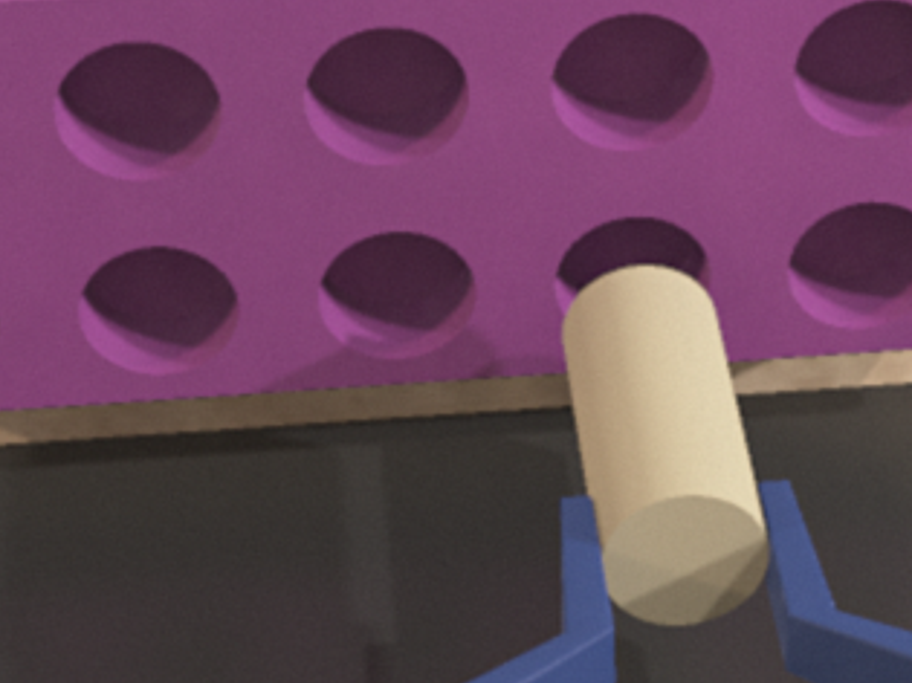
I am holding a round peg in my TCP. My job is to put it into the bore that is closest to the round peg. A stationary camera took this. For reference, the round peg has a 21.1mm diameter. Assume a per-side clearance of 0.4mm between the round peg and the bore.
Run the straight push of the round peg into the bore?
Yes. It's lined up and straight, so slide it straight in.
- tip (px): [639, 329]
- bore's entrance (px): [633, 280]
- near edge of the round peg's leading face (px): [628, 268]
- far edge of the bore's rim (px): [643, 341]
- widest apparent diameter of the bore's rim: 157 px
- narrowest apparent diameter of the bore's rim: 125 px
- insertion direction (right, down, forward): [-0.11, -0.56, 0.82]
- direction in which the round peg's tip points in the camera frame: [-0.12, -0.56, 0.82]
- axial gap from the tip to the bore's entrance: 11.3 mm
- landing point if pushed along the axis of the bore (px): [630, 280]
